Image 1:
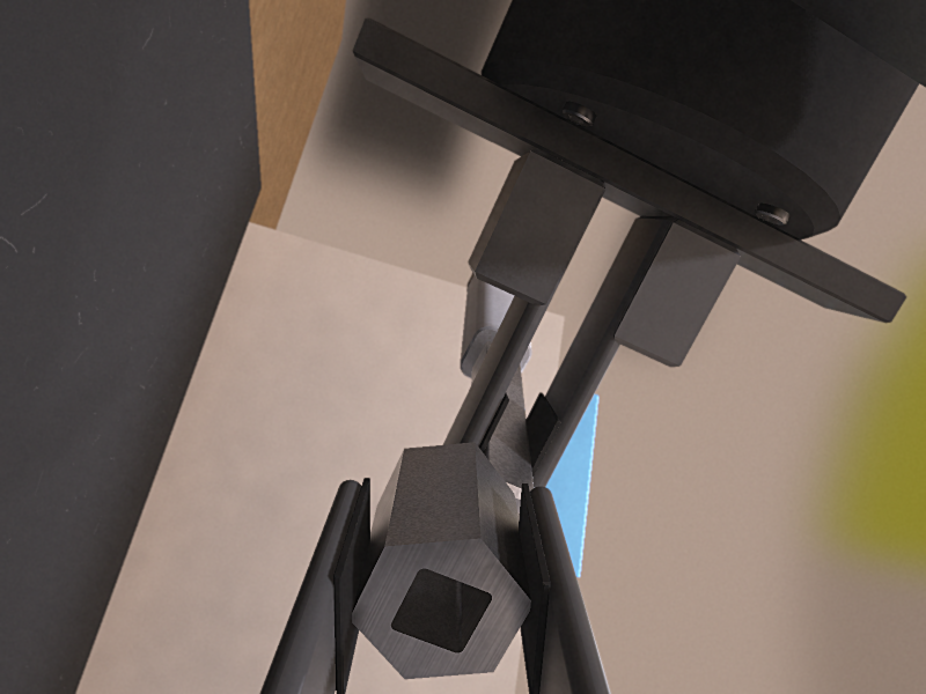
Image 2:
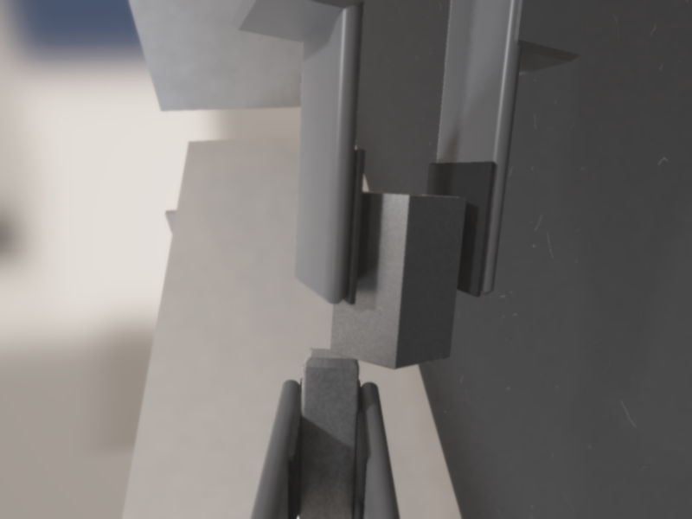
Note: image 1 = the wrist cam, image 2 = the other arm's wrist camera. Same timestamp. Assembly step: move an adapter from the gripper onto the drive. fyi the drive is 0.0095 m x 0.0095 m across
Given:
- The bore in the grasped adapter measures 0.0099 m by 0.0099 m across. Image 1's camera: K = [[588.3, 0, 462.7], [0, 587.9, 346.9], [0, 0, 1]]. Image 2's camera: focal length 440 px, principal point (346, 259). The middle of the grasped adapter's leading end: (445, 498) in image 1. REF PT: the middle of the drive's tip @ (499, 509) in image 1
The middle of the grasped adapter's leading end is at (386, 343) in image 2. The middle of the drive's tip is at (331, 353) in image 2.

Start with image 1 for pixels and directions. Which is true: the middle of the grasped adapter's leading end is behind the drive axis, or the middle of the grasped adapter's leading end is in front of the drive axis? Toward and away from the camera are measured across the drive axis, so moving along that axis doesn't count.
In front
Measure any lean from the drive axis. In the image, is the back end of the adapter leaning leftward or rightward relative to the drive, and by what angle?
Rightward, 2°
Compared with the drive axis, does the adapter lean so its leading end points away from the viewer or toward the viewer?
Away
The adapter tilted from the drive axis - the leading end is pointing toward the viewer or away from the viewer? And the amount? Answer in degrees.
9° away
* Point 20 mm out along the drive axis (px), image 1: (501, 604)
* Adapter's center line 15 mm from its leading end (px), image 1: (443, 554)
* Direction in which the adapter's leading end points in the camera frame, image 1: [-0.01, -0.28, 0.96]
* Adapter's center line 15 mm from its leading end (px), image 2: (392, 260)
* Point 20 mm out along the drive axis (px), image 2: (335, 239)
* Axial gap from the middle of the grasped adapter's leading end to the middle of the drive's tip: 1.9 mm
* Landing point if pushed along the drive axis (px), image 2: (385, 354)
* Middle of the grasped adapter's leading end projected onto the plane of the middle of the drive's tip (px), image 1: (446, 491)
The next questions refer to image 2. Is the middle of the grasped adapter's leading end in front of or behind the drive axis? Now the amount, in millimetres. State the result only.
1.2 mm behind
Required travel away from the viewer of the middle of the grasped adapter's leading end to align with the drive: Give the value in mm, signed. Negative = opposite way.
-1.2
